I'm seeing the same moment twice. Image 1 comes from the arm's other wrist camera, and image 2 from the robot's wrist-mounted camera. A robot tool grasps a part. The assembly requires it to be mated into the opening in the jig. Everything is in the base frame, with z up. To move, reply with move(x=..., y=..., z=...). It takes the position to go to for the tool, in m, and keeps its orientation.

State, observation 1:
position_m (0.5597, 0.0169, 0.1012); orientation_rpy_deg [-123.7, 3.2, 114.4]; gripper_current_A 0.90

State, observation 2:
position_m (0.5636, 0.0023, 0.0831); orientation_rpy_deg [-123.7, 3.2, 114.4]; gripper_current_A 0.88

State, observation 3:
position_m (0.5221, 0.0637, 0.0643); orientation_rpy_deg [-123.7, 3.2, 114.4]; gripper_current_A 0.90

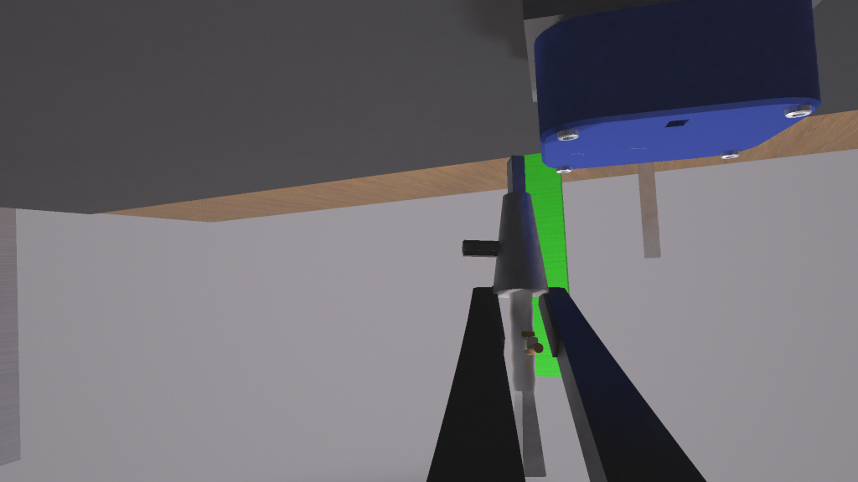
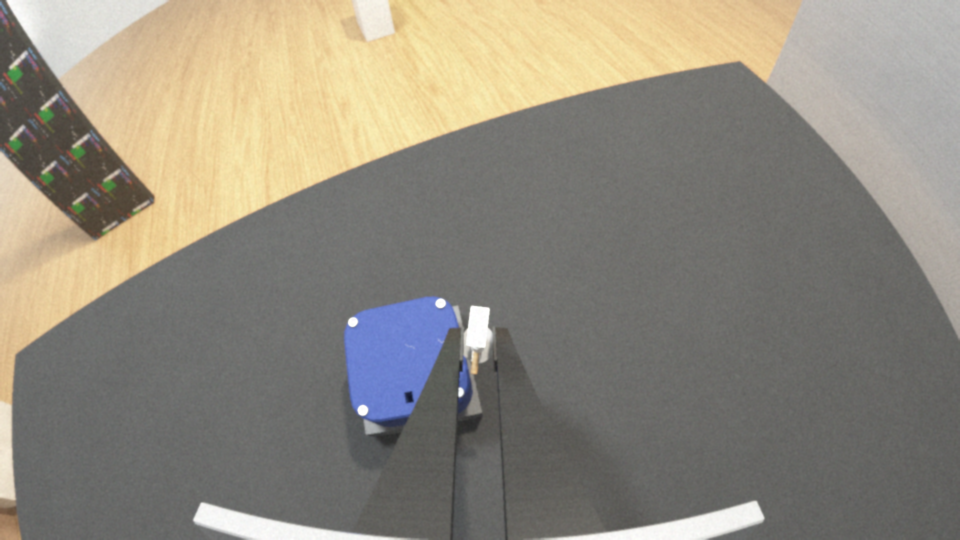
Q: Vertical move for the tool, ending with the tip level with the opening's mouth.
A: move(x=0.5221, y=0.0637, z=0.0627)

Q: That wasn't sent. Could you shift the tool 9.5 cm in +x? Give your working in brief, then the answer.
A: Now at (0.5221, 0.0637, 0.0643)
Move by (0.0950, 0.0000, 0.0000)
x: 0.5221 + 0.0950 = 0.6171
y: 0.0637 + 0.0000 = 0.0637
z: 0.0643 + 0.0000 = 0.0643
So: move(x=0.6171, y=0.0637, z=0.0643)
